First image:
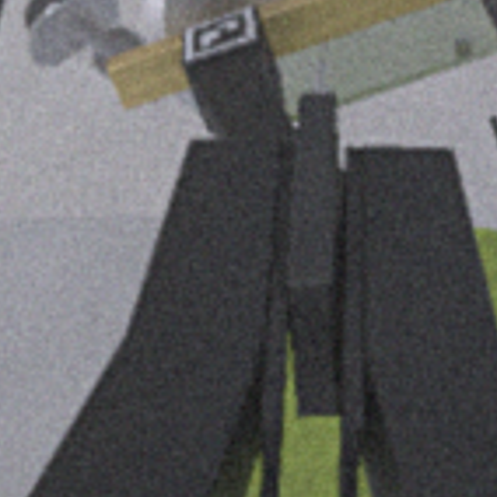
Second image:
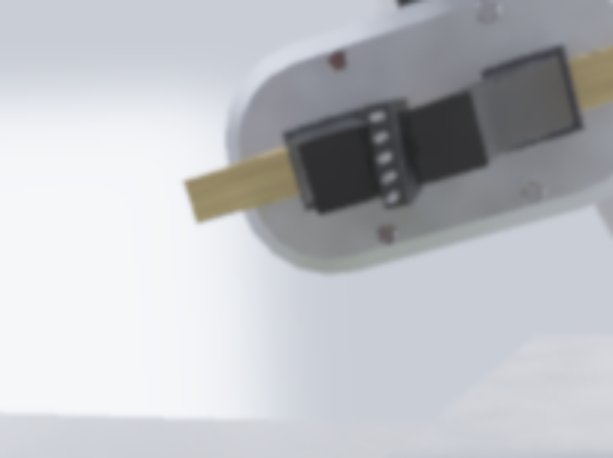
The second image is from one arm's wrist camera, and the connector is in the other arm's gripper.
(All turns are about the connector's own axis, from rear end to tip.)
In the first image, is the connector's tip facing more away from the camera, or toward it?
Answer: Away

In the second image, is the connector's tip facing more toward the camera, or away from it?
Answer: Toward

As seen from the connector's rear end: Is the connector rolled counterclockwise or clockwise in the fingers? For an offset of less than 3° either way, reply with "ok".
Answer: Counterclockwise
